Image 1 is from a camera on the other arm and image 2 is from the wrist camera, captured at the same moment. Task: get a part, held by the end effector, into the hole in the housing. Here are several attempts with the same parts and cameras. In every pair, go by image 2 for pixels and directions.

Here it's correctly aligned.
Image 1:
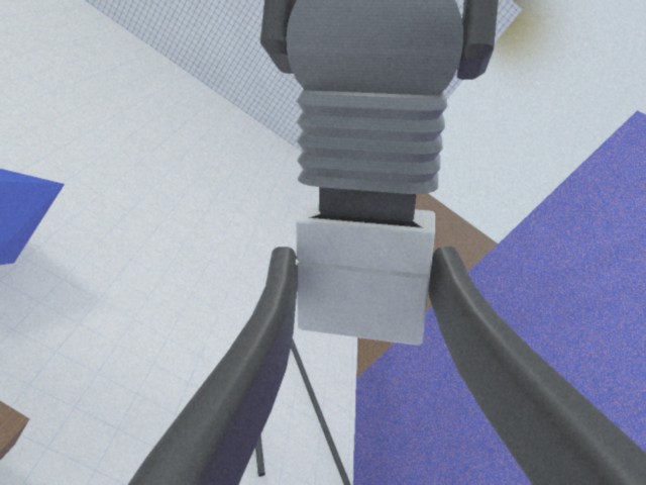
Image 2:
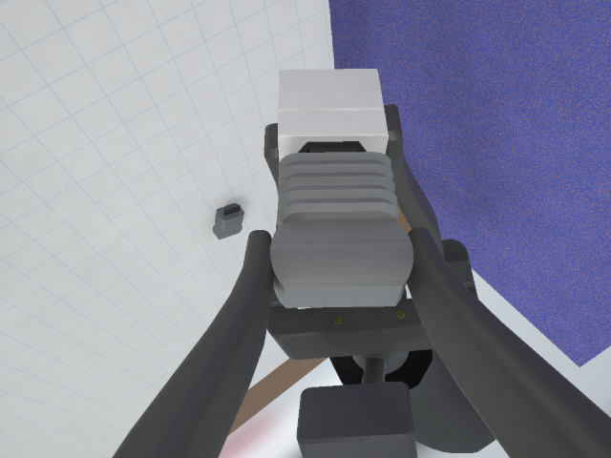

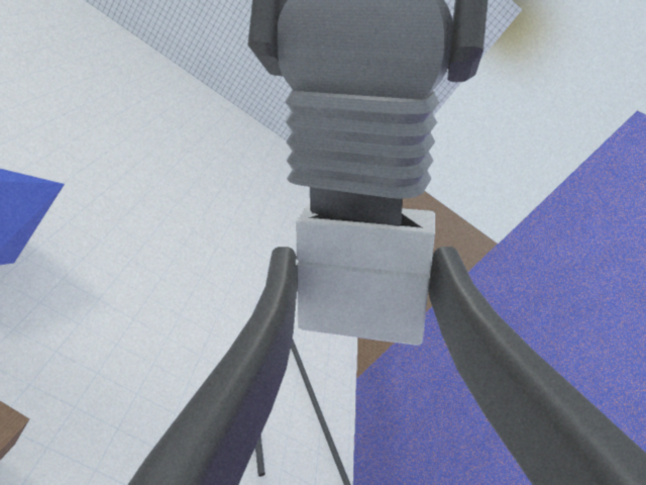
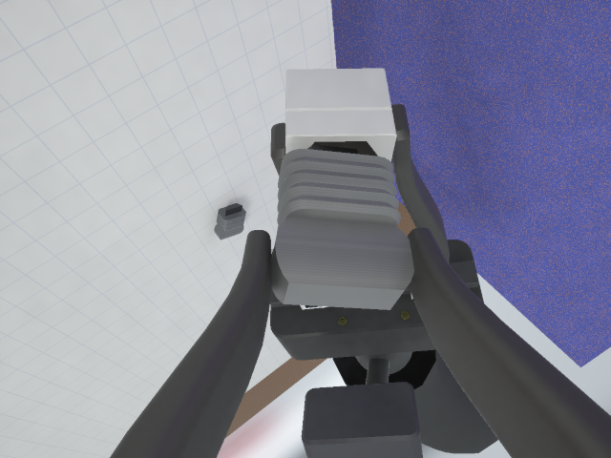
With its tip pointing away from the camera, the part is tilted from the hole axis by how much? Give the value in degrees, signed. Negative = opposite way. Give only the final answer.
0
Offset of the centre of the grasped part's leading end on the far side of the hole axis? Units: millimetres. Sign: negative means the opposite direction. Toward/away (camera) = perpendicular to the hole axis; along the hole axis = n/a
0
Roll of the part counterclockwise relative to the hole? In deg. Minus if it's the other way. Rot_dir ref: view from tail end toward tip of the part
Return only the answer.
-9
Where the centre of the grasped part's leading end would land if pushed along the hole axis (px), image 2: (332,153)
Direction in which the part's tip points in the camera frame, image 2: [-0.02, -0.82, 0.57]

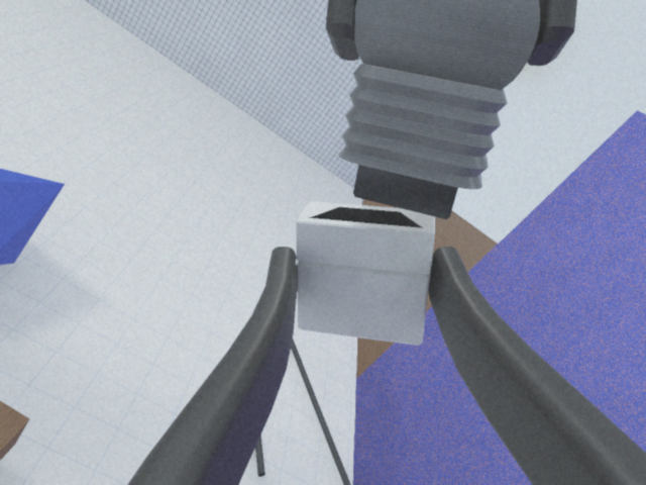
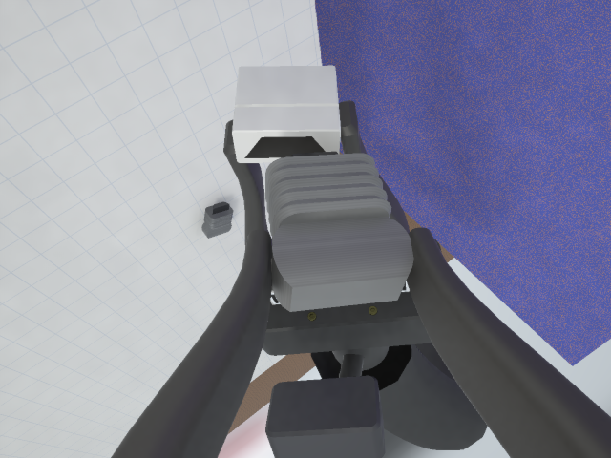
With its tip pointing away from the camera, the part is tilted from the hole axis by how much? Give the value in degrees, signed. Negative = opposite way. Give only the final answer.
4
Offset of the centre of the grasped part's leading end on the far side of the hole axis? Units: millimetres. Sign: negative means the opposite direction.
1
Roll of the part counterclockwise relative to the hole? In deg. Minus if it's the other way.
-5
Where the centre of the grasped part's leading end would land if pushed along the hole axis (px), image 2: (313,150)
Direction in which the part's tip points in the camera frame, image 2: [-0.16, -0.77, 0.61]

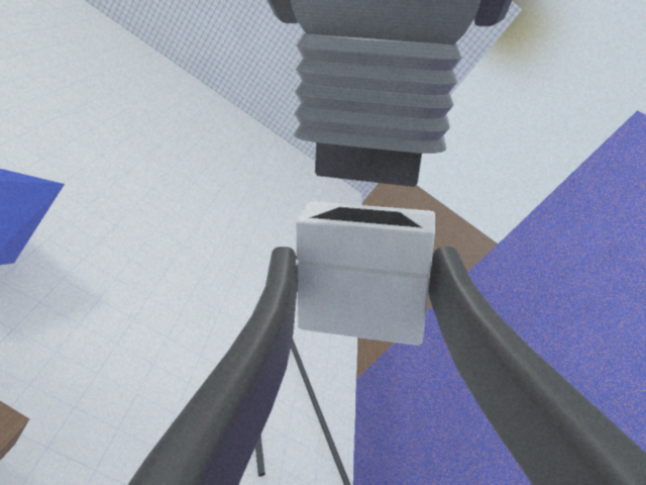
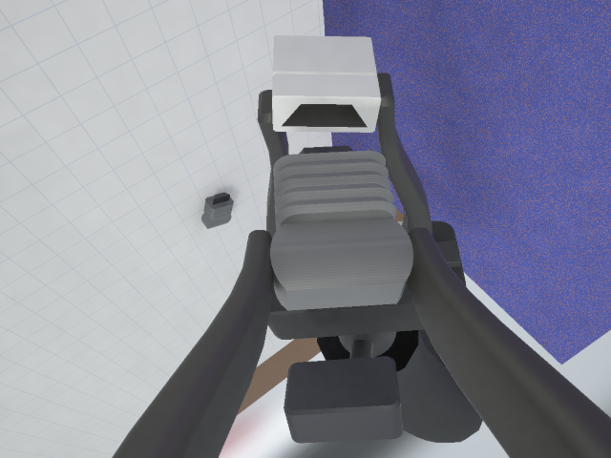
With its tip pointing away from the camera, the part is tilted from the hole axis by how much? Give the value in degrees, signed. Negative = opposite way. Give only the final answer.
0
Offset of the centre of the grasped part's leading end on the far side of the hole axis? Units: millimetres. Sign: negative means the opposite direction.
5
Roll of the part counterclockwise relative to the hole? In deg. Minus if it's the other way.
2
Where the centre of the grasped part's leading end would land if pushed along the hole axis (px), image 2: (324,127)
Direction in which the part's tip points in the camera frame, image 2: [-0.07, -0.82, 0.56]

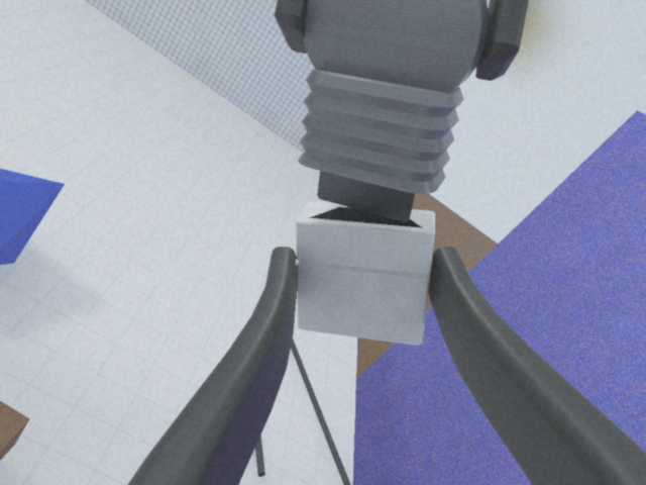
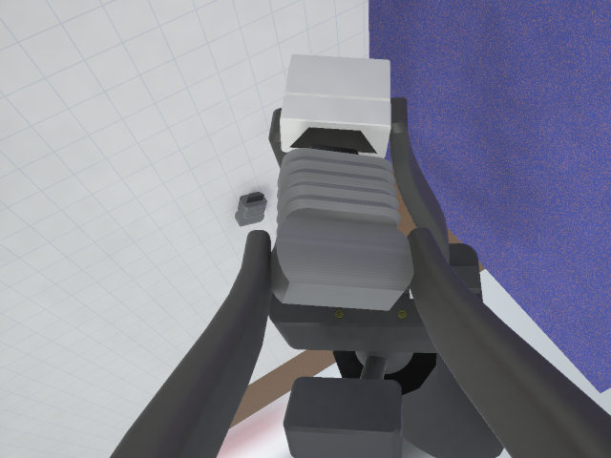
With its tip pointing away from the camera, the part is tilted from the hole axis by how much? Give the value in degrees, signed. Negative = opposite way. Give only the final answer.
0
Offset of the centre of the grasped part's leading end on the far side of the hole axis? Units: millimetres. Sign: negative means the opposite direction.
3
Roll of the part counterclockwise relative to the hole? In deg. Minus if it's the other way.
-11
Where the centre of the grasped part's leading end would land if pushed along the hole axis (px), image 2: (333,145)
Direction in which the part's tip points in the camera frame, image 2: [-0.02, -0.82, 0.57]

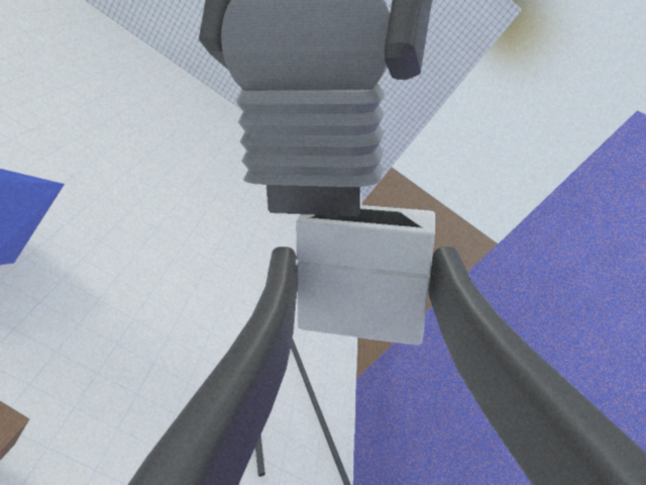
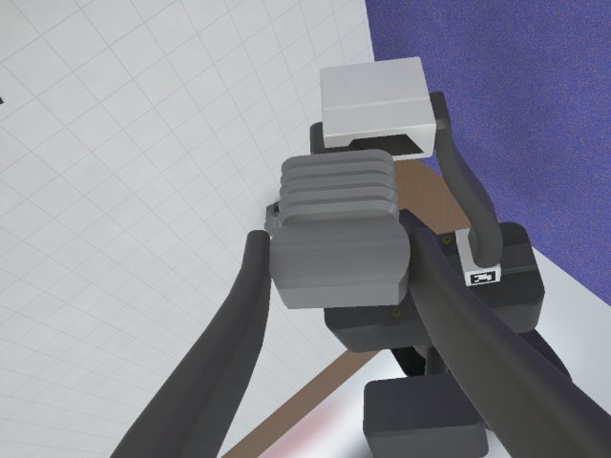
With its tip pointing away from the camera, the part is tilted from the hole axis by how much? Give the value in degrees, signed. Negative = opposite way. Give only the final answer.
2
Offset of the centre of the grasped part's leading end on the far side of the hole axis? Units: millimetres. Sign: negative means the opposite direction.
0
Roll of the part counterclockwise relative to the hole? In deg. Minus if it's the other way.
1
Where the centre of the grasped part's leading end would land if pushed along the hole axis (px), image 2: (337,153)
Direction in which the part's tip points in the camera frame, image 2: [0.03, -0.82, 0.57]
